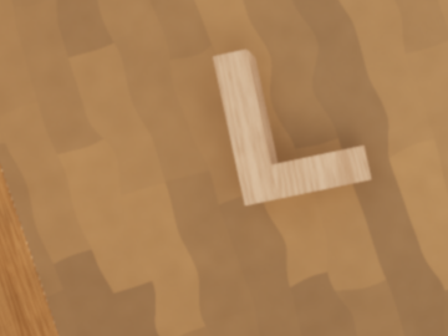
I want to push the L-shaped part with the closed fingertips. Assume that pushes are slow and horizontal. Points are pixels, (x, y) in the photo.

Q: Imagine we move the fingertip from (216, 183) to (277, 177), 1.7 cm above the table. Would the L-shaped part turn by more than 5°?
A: Yes.
